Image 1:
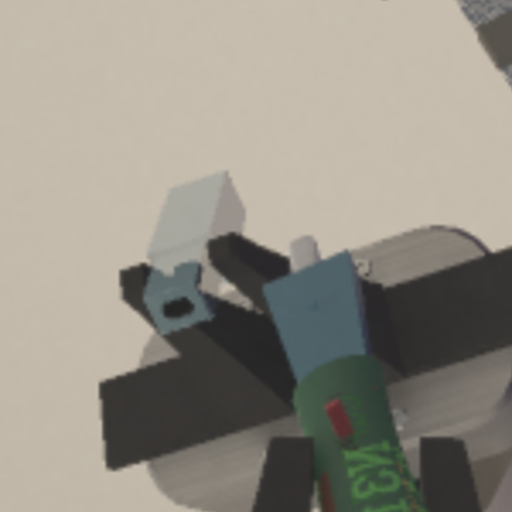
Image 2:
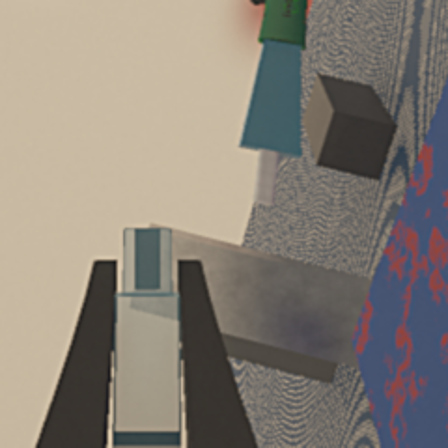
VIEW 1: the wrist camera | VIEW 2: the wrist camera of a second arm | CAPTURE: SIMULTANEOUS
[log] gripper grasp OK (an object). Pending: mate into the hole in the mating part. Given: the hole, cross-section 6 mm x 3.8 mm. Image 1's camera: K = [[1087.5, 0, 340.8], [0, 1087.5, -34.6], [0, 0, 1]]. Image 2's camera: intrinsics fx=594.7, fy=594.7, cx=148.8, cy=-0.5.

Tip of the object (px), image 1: (301, 245)
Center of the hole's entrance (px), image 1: (177, 308)
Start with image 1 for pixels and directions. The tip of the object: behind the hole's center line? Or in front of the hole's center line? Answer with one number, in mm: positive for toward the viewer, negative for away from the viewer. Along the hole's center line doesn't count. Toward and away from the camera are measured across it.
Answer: +21.9
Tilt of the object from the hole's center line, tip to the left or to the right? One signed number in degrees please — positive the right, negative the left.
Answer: -9
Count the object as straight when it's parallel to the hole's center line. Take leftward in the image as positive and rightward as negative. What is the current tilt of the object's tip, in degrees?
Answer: 9°
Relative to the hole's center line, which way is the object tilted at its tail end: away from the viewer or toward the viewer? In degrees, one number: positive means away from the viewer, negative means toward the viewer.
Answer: -6
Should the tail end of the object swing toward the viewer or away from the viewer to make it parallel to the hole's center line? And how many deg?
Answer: 6 degrees away
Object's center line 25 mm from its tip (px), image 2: (274, 104)
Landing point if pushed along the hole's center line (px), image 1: (303, 227)
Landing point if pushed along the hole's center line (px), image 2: (264, 229)
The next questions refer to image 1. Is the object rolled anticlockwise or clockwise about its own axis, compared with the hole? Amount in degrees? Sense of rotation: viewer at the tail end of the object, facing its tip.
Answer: Hard to tell from this view: probably between 9 degrees clockwise and 24 degrees anticlockwise. A closer look or another angle would help.
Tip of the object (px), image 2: (263, 203)
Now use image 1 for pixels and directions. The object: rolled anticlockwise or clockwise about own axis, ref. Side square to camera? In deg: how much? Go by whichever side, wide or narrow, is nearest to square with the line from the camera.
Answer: Unclear from this view: probably between 8 degrees clockwise and 25 degrees anticlockwise. I'd look again from closer, or from another side.
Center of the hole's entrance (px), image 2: (147, 228)
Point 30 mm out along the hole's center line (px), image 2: (147, 100)
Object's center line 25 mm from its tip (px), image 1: (321, 320)
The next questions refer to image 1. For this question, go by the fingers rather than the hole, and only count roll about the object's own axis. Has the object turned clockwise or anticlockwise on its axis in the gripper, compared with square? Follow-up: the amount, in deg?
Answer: Can't tell exactly from this view: somewhere between 12 degrees anticlockwise and 46 degrees anticlockwise. I'd look again from closer, or from another side.
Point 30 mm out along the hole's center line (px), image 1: (146, 419)
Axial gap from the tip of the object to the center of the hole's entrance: 6.0 mm
